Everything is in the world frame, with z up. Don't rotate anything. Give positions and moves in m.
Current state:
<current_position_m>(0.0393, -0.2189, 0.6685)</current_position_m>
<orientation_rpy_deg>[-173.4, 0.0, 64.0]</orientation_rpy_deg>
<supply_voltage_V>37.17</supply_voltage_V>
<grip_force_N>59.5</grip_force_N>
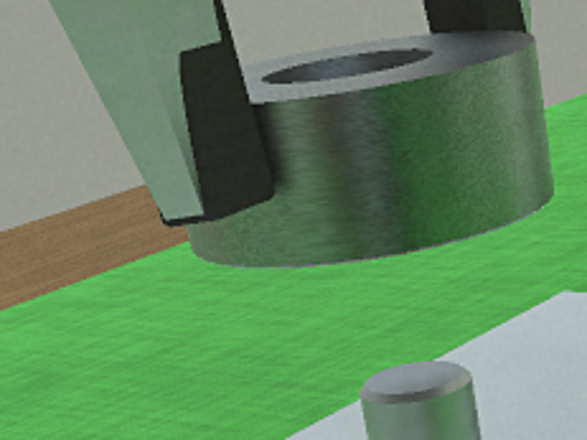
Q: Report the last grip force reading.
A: 59.5 N
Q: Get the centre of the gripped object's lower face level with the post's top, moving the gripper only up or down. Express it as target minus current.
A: (0.0000, 0.0000, -0.0196)
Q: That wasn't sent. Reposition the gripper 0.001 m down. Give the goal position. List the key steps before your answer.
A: Now at (0.0393, -0.2189, 0.6685)
Move by (0.0000, 0.0000, -0.0010)
x: 0.0393 + 0.0000 = 0.0393
y: -0.2189 + 0.0000 = -0.2189
z: 0.6685 - 0.0010 = 0.6675
Answer: (0.0393, -0.2189, 0.6675)
